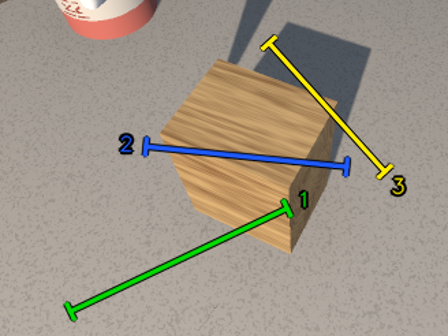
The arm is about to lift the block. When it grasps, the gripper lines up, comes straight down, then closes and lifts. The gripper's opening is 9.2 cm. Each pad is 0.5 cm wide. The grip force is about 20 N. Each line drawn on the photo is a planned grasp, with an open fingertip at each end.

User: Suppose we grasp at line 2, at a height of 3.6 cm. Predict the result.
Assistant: It's held firmly, and lifts cleanly.
